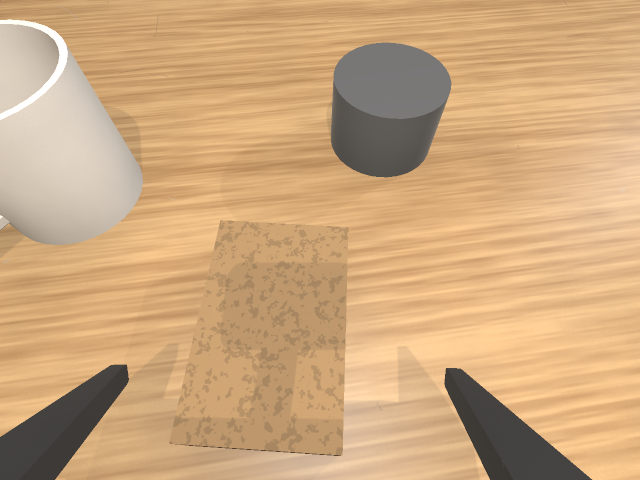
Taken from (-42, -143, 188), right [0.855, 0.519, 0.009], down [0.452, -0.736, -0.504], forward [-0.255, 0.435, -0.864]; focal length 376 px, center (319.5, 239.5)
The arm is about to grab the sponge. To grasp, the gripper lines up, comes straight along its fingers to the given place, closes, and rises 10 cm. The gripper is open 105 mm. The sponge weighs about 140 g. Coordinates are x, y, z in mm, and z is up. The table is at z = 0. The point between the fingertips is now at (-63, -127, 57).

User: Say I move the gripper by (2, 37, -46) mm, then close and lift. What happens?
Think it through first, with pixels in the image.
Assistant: Open fingertips: (230, 324) and (449, 326)
Their height above the table: 12 mm
Way in: a finger hits the sponge at (216, 359).
Answer: A finger hits the sponge on the way in.

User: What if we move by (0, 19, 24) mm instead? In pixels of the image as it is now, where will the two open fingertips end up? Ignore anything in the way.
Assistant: (140, 299) and (492, 303)

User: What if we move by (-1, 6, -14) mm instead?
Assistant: (154, 364) and (437, 367)

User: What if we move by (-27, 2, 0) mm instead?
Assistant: (77, 325) and (376, 329)

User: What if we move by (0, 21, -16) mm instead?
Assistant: (185, 332) and (453, 335)

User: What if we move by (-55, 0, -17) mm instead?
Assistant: (47, 306) and (305, 309)

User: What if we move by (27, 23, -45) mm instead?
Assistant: (254, 378) and (491, 381)
